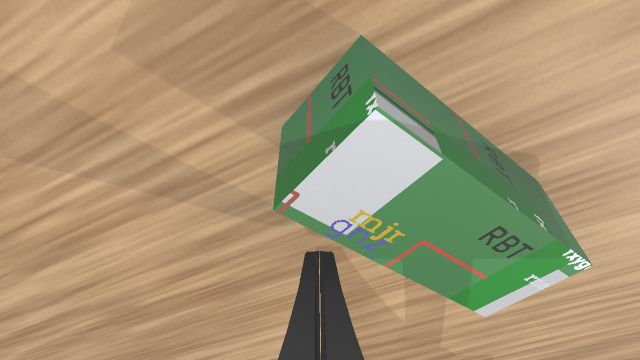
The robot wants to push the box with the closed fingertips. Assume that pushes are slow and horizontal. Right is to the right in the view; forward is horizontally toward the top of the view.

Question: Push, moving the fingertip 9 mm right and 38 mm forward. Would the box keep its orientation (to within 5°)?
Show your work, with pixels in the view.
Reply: The push goes from (319, 256) to (362, 147).
In the view, it goes mostly up.
The center of mass is at (430, 193). Projected to the push's height, it's at (426, 178).
The push's line passes left of the center of mass.
Pushing up, left of the center of mass, turns it clockwise.
Answer: No
